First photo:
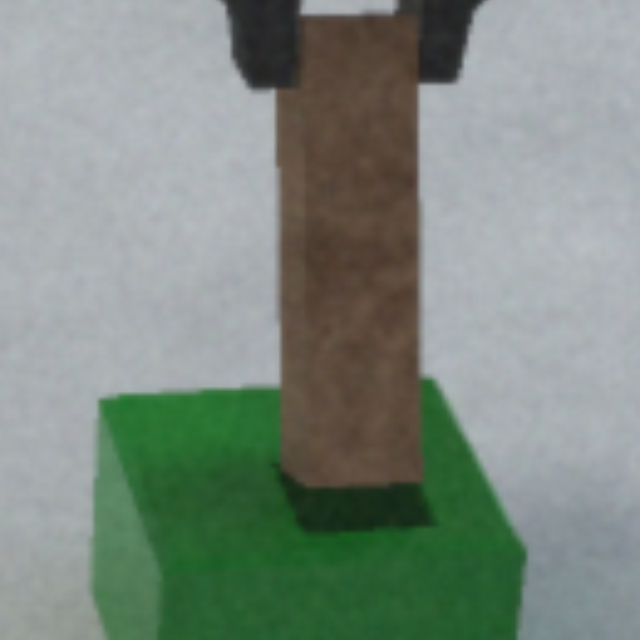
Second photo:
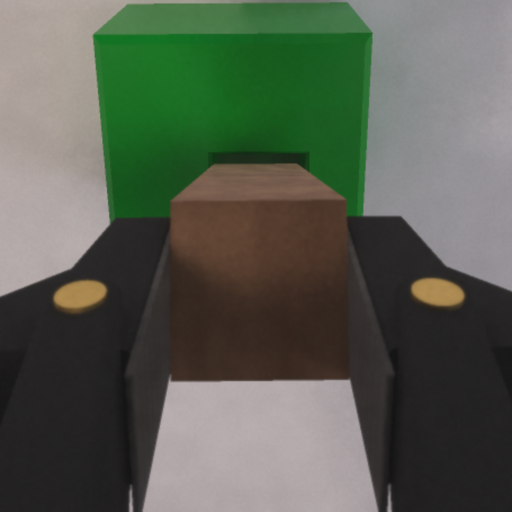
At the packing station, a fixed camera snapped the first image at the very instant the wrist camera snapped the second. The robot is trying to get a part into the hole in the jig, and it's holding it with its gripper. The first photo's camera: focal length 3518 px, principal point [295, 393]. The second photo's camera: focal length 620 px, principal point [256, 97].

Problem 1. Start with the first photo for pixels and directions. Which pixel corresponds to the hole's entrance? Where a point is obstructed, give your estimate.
[353, 493]
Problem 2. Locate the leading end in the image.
[351, 475]
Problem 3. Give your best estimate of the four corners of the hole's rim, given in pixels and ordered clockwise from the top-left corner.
[276, 464], [400, 456], [433, 523], [305, 532]
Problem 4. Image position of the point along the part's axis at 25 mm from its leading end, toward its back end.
[349, 334]
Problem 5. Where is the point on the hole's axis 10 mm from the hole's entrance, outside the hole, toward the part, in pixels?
[358, 445]
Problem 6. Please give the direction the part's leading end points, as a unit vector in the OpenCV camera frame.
[0.01, 0.99, 0.15]
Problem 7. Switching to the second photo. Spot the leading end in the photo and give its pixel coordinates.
[255, 205]
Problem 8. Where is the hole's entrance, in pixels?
[259, 197]
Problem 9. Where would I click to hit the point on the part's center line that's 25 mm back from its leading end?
[256, 220]
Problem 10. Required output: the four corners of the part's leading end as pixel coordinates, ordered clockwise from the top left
[213, 164], [296, 163], [297, 247], [214, 248]
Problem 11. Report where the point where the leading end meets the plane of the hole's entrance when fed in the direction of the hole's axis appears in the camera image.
[255, 198]
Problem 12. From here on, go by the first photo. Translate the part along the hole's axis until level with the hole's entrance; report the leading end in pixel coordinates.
[349, 494]
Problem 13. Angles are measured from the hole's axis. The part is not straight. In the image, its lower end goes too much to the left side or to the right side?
right
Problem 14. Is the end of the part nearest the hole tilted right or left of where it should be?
right
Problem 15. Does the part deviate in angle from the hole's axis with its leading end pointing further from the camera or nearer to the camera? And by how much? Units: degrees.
21° nearer
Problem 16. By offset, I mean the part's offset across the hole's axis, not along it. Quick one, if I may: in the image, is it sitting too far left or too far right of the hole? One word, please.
left
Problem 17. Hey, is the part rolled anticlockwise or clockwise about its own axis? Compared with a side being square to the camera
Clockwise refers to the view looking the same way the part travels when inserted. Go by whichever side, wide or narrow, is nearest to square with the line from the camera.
Anticlockwise
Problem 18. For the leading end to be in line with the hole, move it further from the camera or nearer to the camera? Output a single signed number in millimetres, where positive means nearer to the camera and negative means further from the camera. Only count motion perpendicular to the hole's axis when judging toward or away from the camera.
-0.4
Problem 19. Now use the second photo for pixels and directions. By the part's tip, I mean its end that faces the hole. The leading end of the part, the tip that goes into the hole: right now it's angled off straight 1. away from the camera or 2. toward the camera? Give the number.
1
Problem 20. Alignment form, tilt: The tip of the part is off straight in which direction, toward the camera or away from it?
The tip is off straight by 21° away from the camera.
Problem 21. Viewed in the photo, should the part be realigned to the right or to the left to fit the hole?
Right
